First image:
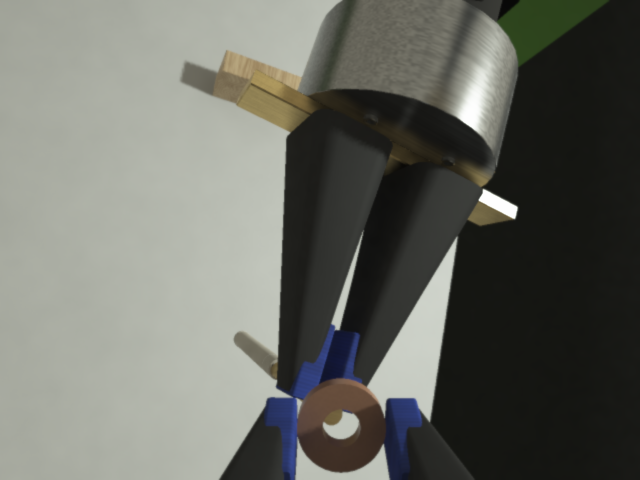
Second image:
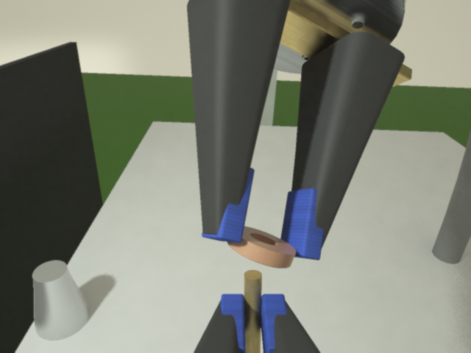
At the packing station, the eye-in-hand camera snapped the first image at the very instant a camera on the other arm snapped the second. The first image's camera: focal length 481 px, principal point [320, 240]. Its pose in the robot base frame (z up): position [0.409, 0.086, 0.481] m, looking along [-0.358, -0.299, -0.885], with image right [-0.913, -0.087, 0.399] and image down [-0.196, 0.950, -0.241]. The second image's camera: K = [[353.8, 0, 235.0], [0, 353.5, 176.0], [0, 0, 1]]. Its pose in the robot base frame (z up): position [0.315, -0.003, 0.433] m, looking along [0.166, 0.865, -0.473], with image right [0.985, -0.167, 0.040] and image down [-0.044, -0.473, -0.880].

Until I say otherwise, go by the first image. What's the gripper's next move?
Swing the held ring's tail end 21° right, pivoting on its leading end. Shift the held ring 1.5 mm right and 1.4 mm down in the image. Then push it straight on.
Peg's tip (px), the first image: [332, 414]
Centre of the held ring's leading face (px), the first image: [340, 420]
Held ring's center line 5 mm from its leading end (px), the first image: [341, 427]
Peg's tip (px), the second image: [253, 274]
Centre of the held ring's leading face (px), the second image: [258, 252]
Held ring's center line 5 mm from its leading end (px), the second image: [263, 239]
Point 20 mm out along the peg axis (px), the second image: [253, 224]
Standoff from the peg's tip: 9.3 mm
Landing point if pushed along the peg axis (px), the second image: [258, 275]
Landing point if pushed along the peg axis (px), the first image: [328, 410]
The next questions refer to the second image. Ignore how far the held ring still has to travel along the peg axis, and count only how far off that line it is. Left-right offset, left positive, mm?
-1.9 mm
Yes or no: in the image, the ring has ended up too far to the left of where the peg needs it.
No
